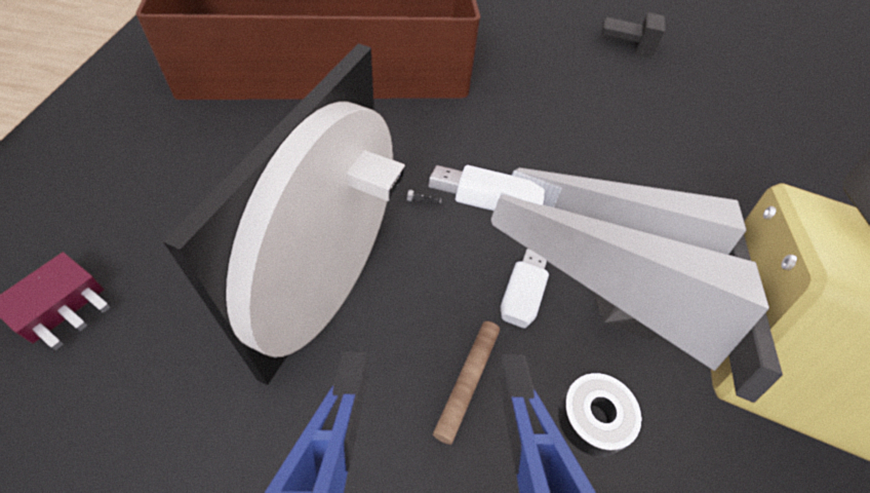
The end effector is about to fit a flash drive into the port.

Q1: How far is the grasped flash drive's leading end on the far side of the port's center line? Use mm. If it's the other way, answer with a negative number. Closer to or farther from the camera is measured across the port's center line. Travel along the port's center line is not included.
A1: 2.3
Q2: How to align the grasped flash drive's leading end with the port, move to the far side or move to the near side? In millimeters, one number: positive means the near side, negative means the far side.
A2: 2.3
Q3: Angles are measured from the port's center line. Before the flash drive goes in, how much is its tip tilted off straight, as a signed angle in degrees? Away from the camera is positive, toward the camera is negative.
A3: -6°
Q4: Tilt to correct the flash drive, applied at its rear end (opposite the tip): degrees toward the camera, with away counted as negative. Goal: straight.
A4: 6°
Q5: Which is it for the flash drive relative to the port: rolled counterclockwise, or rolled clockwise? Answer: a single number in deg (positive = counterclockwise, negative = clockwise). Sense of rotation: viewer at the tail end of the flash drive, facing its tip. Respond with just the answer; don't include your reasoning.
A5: -20
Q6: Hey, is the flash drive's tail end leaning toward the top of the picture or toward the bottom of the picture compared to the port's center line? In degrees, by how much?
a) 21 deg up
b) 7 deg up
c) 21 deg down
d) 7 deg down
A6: b
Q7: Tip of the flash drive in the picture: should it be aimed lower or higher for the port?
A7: higher
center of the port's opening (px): (396, 183)
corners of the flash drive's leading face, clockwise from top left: (436, 165), (434, 174), (428, 187), (430, 177)
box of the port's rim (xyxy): [389, 168, 403, 197]
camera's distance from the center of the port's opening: 19.9 cm
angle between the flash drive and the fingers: 9 deg
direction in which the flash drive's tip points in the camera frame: [-0.96, -0.25, 0.09]
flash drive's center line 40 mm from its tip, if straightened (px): (525, 210)
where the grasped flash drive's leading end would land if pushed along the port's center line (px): (404, 165)
